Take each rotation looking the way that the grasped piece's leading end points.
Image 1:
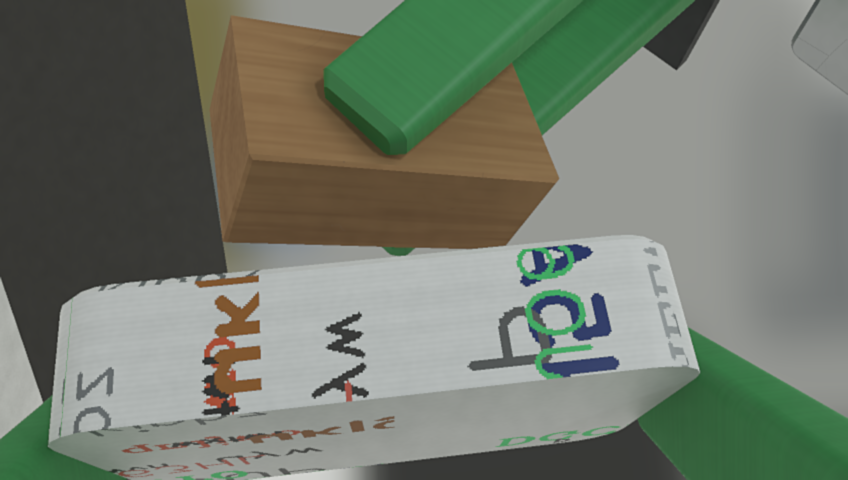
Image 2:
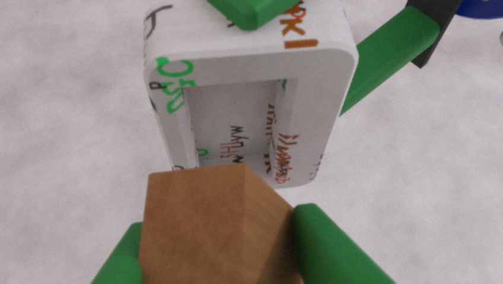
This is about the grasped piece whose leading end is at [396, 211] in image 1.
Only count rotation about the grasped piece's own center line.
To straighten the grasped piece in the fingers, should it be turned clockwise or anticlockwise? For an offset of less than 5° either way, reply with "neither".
clockwise
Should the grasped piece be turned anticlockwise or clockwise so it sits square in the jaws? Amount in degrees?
clockwise, 23°
